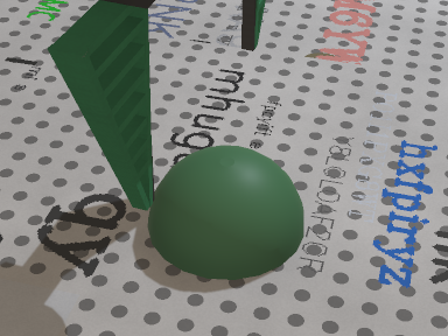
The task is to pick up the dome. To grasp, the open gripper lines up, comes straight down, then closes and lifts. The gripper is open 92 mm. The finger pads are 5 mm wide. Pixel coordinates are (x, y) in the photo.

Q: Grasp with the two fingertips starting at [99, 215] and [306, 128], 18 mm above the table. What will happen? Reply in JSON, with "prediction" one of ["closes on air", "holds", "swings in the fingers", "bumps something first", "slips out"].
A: {"prediction": "slips out"}
